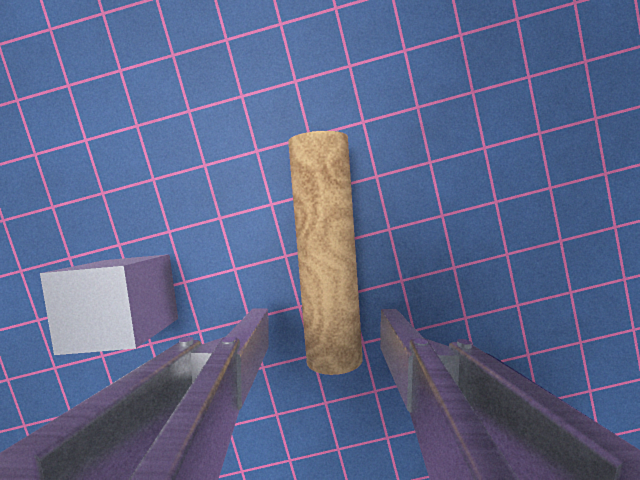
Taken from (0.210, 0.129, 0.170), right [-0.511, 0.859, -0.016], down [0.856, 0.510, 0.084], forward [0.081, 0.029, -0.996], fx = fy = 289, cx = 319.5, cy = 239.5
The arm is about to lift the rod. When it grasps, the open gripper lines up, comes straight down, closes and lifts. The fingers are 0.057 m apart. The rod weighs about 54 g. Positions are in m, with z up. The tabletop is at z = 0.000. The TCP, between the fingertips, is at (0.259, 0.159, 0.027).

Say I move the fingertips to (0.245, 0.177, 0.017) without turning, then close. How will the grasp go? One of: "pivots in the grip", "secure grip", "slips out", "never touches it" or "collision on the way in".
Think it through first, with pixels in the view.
Open fingertips: (314, 316) and (420, 317)
Their height above the table: 0.017 m
Way in: a finger hits the rod at (313, 305).
Answer: collision on the way in
